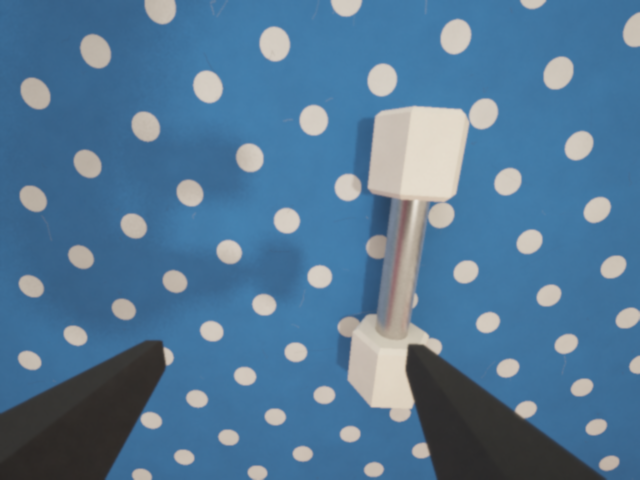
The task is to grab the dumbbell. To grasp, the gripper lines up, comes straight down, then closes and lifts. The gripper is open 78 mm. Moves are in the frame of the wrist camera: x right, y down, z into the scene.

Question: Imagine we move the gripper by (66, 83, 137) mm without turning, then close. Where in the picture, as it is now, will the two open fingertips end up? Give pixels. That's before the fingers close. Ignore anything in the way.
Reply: (339, 389) and (437, 391)

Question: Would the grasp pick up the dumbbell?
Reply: No.

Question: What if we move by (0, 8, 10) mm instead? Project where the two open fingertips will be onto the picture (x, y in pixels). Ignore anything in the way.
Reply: (179, 365) and (397, 368)

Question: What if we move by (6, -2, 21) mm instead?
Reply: (207, 328) and (405, 331)

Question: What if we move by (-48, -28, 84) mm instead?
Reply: (160, 254) and (288, 256)

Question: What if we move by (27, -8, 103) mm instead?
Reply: (286, 282) and (401, 284)
